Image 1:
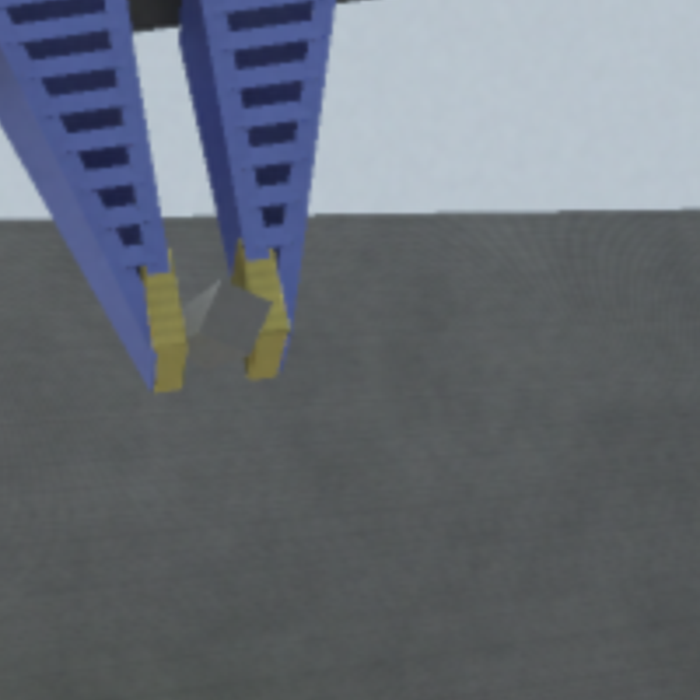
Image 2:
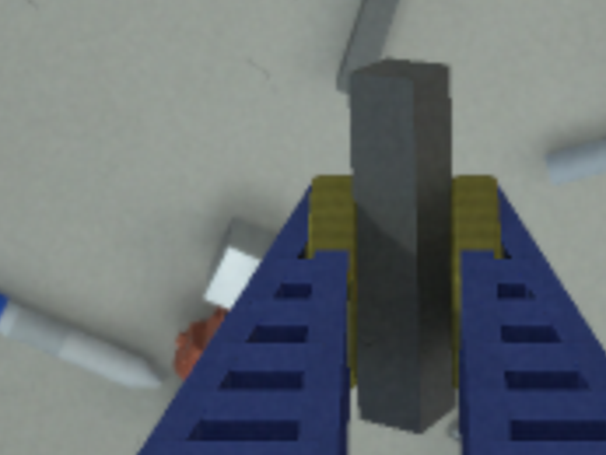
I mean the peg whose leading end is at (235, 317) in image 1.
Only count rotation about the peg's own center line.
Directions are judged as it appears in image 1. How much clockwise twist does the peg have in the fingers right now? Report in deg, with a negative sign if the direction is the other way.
31
